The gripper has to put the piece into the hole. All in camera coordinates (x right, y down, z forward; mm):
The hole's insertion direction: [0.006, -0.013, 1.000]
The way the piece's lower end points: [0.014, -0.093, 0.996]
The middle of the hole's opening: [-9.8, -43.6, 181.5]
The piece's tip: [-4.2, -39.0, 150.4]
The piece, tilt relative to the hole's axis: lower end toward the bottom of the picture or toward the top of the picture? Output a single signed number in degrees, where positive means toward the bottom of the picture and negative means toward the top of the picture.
-5

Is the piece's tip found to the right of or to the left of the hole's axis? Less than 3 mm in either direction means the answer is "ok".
Right

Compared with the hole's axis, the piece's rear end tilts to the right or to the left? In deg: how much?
1 deg left

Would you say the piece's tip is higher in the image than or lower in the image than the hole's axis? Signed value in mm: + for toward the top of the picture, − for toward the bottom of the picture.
-4.2
